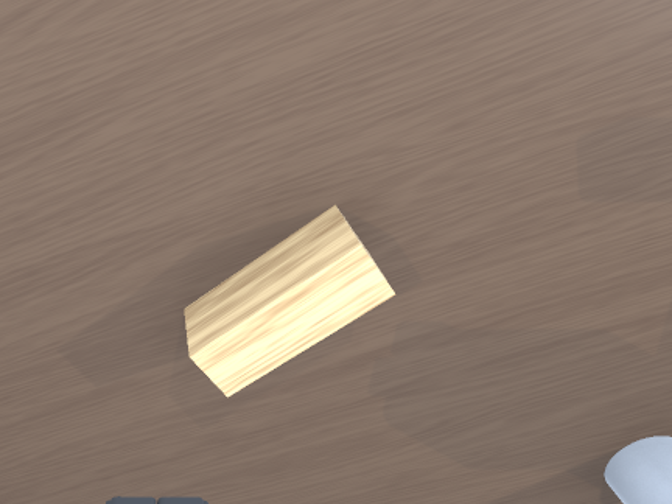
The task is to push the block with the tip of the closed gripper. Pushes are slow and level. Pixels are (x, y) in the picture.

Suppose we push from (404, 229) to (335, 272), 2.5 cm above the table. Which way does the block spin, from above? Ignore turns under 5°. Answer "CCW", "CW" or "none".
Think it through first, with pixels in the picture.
In the picture, it goes mostly left.
The center of mass is at (280, 302).
The push's line passes through the center of mass.
Pushing left, through the center of mass, slides it with almost no turn.
Answer: none
